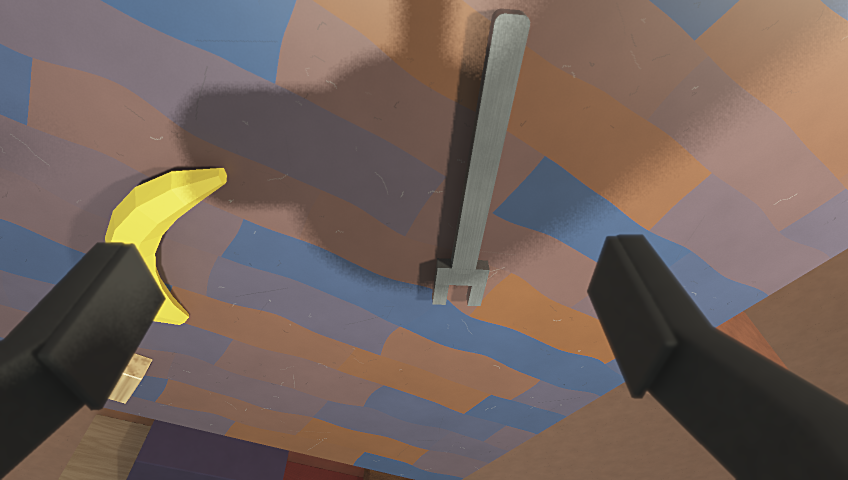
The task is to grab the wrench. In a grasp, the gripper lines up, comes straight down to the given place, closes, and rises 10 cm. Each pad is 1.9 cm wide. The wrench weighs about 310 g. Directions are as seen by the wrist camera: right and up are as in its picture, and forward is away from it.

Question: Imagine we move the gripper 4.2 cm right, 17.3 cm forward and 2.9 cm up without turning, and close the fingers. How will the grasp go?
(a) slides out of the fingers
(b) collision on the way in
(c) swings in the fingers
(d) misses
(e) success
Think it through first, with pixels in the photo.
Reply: Open fingertips: [388, 206] and [553, 204]
Their height above the table: 0.4 cm
Way in: clear.
The fingers overlap it by 0.6 cm from their tips.
Width at the pads: 1.7 cm
Once gripped, the pads press on it head-on.
Weight: about 310 g
Center of mass: [475, 203], 0.2 cm horizontally from the middle of where it's gripped
The pads can hold that.
Answer: e

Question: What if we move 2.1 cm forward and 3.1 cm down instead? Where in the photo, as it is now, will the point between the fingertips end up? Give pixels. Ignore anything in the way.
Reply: [384, 368]

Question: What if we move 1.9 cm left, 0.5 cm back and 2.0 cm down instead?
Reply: [289, 356]
